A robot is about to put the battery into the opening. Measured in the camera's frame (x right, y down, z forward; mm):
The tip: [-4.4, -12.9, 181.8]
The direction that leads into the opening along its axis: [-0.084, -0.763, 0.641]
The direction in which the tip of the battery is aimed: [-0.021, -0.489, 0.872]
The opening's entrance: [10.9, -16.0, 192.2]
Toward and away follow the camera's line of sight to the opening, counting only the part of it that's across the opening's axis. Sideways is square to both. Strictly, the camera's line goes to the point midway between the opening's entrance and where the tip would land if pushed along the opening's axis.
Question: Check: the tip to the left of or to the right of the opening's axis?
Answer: Left
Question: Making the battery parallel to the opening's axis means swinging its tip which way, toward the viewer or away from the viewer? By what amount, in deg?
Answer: Toward, 21°
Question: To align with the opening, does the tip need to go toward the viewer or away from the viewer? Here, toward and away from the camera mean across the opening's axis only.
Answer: Away
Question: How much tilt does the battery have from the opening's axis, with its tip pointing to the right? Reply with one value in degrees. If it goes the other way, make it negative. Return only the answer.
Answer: +1
